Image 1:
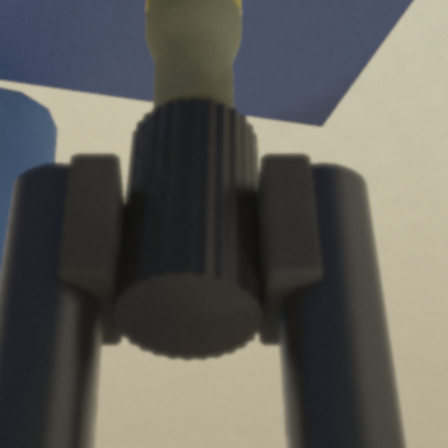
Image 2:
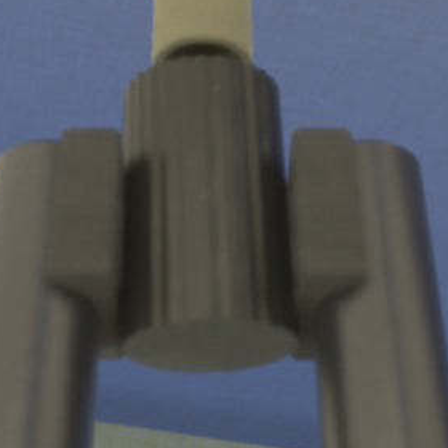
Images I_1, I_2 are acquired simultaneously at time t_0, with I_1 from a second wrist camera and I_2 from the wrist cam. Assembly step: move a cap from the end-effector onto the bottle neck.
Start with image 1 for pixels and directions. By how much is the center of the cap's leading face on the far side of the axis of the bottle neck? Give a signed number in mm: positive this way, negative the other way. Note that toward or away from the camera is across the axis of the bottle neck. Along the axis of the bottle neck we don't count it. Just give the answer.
0.1
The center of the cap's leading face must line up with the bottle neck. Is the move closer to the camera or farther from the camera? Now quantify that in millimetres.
0.1 mm closer
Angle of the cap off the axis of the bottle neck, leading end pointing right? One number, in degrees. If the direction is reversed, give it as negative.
2
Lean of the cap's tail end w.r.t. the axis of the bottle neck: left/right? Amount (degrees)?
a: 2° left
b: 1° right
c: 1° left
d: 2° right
a
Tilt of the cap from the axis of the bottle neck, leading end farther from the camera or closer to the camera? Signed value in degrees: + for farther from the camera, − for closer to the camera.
8
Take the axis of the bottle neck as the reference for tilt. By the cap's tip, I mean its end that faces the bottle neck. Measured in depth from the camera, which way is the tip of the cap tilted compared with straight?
Away from the camera
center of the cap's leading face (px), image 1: (194, 144)
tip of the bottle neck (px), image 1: (193, 120)
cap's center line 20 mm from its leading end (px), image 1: (190, 252)
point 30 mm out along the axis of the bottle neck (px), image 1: (194, 302)
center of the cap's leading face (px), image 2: (201, 96)
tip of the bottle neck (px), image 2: (202, 69)
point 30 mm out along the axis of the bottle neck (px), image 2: (201, 292)
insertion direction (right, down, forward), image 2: [0.00, -0.76, 0.65]
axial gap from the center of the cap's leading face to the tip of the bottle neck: 4.4 mm
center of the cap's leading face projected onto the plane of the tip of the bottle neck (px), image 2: (201, 68)
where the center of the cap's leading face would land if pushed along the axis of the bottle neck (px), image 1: (194, 120)
